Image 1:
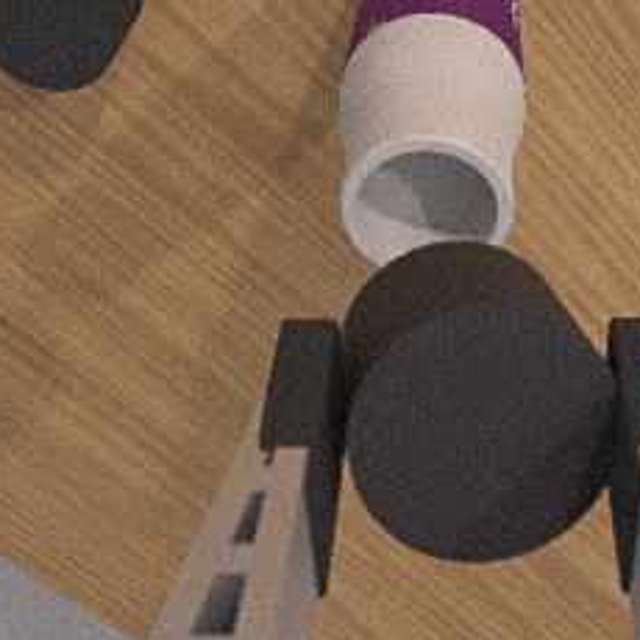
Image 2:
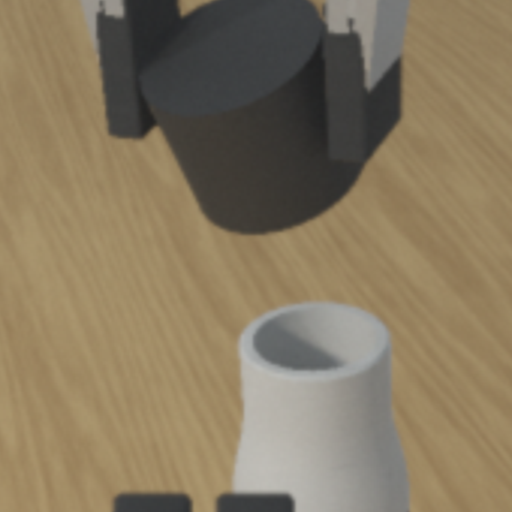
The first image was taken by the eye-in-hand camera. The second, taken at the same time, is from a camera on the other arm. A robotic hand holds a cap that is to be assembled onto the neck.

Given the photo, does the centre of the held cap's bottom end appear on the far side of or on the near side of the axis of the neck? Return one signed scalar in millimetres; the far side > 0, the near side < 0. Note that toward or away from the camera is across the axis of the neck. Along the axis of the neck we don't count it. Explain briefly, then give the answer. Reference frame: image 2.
Image 2: leading end at (281, 170), neck at (314, 338)
Image 1: leading end at (454, 351), neck at (426, 212)
Let g be the gap along the axis, d the offset away from image 2's camera, and s the offset to the right in image 2
s ≈ -4.4 mm
In image 2 it looks 29.1 mm out along the axis: 0.86 g + 0.51 d = 29.1
In image 1 it looks 4.9 mm across the axis (right is positive): 0.44 d - 0.9 s = 4.9
Solving: g = 32.6 mm, d = 2.1 mm
So: 2.1
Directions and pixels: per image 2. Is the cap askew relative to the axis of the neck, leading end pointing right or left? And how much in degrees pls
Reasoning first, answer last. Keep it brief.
Leading end at (281, 170)
20 mm back along its center line: (243, 82)
If it were straight, that would be at (275, 60)
The difference has a component of 32.8 px left
At about 6.08 px/mm, that's 32.8 / 6.08 = 5.4 mm
Its back end leans asin(5.4 / 20) = 16° that way, so its leading end points right
So: 16° right
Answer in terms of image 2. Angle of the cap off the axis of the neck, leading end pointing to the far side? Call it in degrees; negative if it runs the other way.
16
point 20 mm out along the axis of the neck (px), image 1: (421, 291)
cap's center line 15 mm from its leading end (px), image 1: (471, 395)
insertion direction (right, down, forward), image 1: [-0.02, -0.57, 0.82]
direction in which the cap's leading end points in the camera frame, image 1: [-0.18, -0.24, 0.95]
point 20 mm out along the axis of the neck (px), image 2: (310, 240)
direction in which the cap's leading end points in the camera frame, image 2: [0.33, 0.63, 0.70]
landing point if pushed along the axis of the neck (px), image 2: (290, 333)
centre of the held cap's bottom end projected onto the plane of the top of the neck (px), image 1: (457, 213)
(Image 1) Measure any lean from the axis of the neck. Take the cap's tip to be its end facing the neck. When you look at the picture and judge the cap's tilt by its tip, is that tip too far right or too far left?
The tip is too far left.
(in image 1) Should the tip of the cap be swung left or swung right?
It should be swung right.
